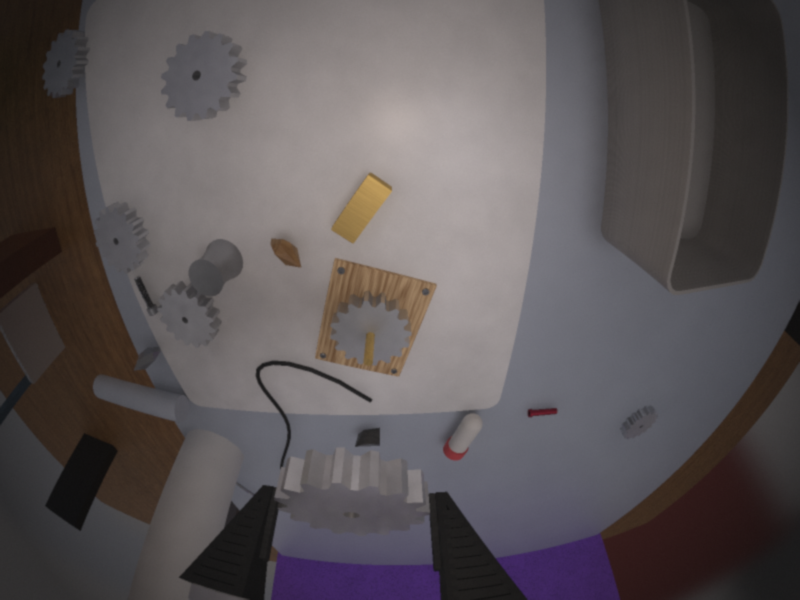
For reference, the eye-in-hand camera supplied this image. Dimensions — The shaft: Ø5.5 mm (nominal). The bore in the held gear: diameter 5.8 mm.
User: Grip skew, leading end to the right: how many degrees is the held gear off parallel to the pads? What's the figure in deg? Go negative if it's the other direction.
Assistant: 0
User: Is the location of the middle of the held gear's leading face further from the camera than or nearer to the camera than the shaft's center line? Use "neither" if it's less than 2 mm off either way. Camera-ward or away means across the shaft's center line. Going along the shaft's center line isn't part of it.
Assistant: nearer
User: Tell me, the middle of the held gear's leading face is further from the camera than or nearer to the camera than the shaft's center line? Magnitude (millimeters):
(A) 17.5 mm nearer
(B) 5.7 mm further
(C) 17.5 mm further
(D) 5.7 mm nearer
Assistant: A
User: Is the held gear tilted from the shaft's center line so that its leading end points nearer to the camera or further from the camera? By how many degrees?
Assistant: 0 deg
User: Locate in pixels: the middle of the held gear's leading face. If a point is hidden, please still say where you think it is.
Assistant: (353, 484)
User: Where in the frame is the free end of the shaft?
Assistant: (368, 362)
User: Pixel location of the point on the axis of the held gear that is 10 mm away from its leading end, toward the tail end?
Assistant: (351, 510)
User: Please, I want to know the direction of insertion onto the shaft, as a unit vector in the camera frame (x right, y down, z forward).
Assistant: [-0.02, -0.53, 0.85]
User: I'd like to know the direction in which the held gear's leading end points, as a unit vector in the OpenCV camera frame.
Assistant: [-0.02, -0.53, 0.85]
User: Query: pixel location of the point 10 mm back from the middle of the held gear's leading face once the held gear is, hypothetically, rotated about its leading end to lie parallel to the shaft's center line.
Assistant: (351, 510)
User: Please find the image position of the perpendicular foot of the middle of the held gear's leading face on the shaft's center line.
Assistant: (358, 503)
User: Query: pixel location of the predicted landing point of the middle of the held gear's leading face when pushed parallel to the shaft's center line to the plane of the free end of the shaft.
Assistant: (366, 338)
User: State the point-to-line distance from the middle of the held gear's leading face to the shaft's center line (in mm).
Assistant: 17.6 mm
